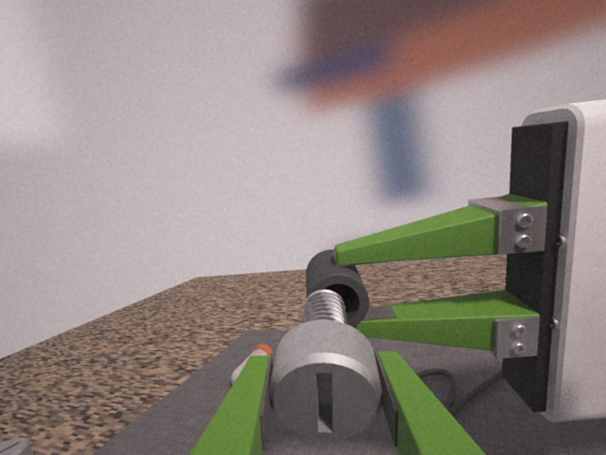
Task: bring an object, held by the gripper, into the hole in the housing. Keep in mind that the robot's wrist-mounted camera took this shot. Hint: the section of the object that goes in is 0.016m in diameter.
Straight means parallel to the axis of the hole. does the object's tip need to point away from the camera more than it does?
yes

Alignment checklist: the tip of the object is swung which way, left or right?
right

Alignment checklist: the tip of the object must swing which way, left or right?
left

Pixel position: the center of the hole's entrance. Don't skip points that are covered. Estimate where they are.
x=337, y=303

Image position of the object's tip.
x=324, y=306

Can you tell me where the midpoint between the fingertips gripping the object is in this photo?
x=323, y=365

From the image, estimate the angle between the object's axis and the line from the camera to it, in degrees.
34°

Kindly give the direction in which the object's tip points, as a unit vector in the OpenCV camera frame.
[0.06, -0.35, 0.94]

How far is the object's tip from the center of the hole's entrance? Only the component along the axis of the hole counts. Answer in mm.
1.1 mm

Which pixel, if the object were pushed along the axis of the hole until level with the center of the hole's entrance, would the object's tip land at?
x=324, y=304

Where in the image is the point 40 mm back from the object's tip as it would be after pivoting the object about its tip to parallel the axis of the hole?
x=333, y=375

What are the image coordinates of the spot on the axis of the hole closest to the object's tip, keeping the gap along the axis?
x=338, y=305
